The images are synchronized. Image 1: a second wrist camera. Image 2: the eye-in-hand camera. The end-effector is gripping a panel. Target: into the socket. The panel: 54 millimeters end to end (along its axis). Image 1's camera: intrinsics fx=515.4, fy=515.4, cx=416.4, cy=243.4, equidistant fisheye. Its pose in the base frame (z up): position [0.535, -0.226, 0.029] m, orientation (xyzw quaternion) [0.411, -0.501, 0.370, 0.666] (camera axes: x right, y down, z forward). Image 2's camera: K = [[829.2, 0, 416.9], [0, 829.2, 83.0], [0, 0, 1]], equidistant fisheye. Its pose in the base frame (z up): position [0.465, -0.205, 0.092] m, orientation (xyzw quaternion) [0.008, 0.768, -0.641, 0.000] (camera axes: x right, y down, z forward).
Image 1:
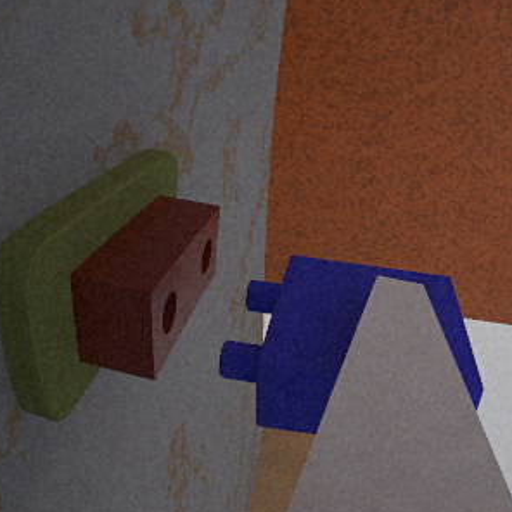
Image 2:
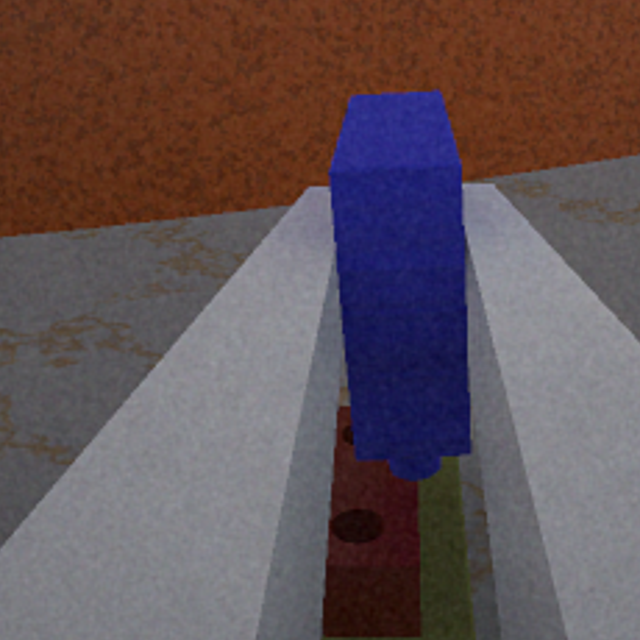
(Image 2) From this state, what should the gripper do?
Tilt the panel's rear end 2° to the right, pivoting on its leading end. Move the panel 0.96 cm to the left and 0.06 cm toward the viewer. Then guide it straight in.
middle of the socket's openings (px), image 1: (189, 281)
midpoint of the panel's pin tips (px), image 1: (236, 323)
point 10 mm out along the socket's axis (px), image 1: (230, 289)
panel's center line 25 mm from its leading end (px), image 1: (339, 338)
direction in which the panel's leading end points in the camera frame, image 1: [-0.98, -0.14, -0.15]
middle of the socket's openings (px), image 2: (361, 476)
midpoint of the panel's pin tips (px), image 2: (413, 420)
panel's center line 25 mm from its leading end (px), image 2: (405, 295)
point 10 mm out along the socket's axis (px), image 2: (359, 432)
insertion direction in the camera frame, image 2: [0.01, 0.98, 0.18]
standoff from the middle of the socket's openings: 1.18 cm
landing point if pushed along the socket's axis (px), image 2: (414, 473)
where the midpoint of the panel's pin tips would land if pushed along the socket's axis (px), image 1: (190, 314)
